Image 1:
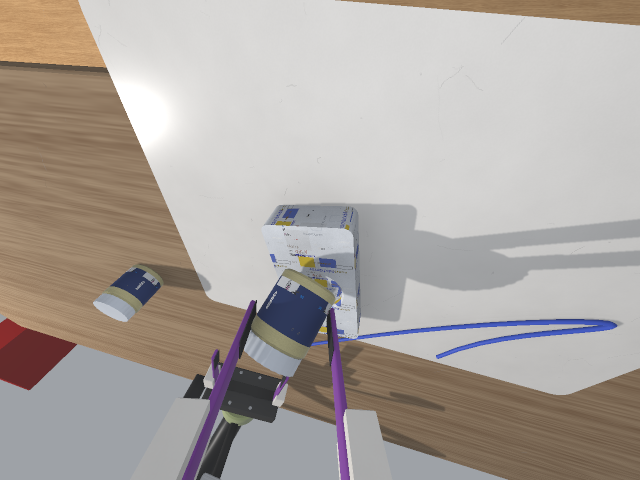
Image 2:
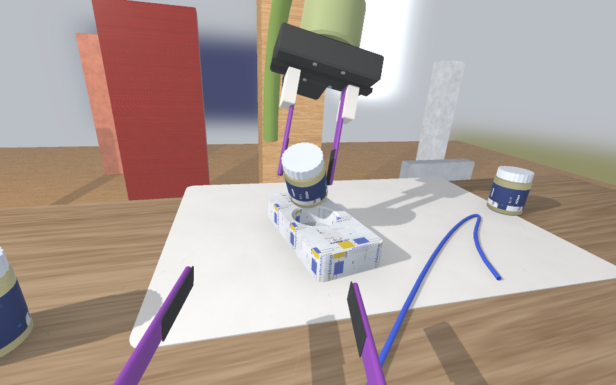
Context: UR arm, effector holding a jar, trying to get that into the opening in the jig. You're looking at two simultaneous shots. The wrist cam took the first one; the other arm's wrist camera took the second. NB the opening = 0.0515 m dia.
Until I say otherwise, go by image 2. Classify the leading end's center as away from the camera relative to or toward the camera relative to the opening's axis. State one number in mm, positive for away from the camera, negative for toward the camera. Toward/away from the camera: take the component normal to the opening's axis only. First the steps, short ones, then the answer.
Image 2: leading end at (308, 193), opening at (315, 215)
Image 1: leading end at (311, 282), opening at (314, 291)
Let g be the gap along the axis, d the offset away from image 2's camera, and s the offset to the right in image 2
s ≈ -9.6 mm
In image 2 it looks 25.9 mm out along the axis: 0.9 g + 0.43 d + 0.01 s = 25.9
In image 1 it looks -5.7 mm out along the axis: 0.82 g - 0.56 d + 0.08 s = -5.7
Solving: g = 14.5 mm, d = 30.1 mm
Final answer: 30.1
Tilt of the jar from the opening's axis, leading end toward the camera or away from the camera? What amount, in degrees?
Away, 30°
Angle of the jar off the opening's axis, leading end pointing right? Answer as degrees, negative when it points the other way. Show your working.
Leading end at (308, 193)
50 mm back along its center line: (303, 165)
If it were straight, that would be at (310, 154)
The difference has a component of 5.9 px left
At about 0.88 px/mm, that's 5.9 / 0.88 = 6.7 mm
Its tail end leans asin(6.7 / 50) = 8° that way, so its leading end points right
Final answer: 8
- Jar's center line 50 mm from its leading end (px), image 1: (277, 340)
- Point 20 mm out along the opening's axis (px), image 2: (316, 199)
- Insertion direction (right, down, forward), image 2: [-0.05, 0.93, 0.36]
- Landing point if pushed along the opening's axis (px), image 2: (308, 204)
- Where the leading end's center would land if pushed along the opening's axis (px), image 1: (315, 269)
